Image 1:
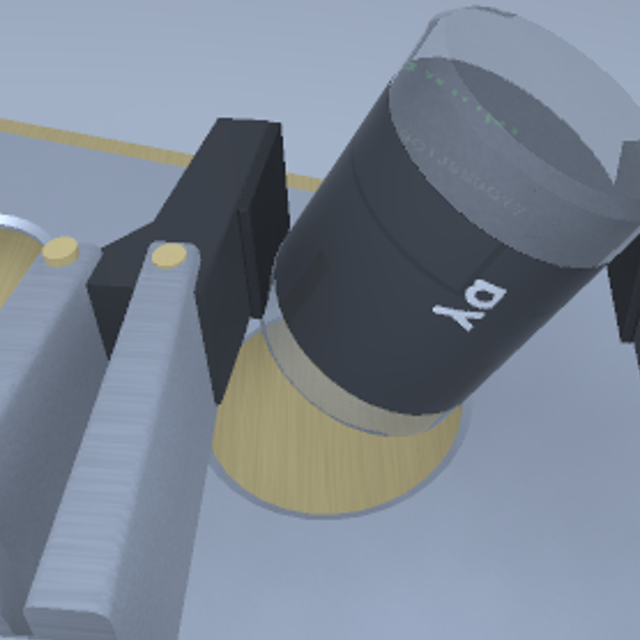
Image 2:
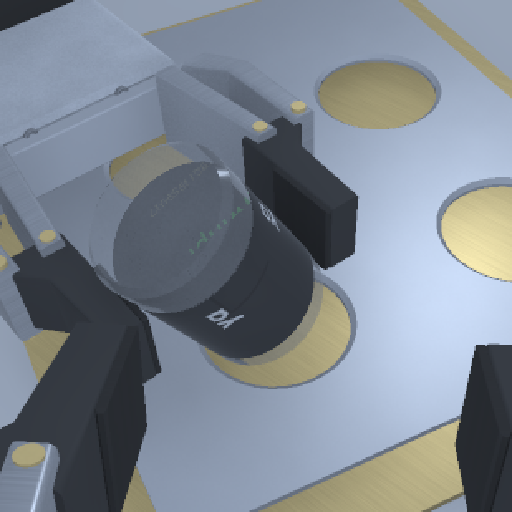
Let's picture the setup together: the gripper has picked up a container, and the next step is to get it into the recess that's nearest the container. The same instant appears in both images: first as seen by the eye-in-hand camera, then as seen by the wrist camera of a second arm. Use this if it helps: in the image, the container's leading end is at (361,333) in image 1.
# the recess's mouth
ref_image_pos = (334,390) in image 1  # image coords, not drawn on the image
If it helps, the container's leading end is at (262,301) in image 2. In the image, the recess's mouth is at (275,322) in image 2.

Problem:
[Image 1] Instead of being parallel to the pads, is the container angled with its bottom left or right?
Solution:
left
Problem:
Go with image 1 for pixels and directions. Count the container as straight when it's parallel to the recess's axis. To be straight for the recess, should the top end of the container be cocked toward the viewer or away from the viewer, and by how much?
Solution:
Away from the viewer, 7°
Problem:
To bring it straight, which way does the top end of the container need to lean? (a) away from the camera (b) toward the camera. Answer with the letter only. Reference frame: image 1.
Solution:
a
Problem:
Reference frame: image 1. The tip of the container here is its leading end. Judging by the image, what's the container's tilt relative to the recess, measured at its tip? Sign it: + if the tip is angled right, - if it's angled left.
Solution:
-28°
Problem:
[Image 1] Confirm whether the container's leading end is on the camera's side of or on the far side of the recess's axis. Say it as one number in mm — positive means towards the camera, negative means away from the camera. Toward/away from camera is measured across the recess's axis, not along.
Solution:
0
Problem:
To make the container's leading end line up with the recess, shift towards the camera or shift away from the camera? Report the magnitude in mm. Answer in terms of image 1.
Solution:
0 mm
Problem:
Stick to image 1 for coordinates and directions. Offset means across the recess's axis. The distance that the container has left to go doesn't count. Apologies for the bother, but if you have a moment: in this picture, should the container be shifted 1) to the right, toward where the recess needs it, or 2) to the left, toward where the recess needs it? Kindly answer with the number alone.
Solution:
2
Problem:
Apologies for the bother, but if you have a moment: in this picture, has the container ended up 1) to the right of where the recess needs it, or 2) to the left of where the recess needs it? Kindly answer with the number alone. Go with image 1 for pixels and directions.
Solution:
1
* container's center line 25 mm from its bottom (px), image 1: (429,252)
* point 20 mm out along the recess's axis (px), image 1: (330,319)
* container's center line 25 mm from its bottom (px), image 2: (224,271)
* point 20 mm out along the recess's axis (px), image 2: (273,282)
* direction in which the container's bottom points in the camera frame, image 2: [0.45, 0.28, 0.85]
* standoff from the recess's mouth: 16 mm
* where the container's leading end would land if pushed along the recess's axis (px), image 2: (264,332)
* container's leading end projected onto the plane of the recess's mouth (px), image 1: (362,388)
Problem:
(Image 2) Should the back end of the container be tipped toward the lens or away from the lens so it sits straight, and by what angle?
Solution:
Away from the lens, 17°
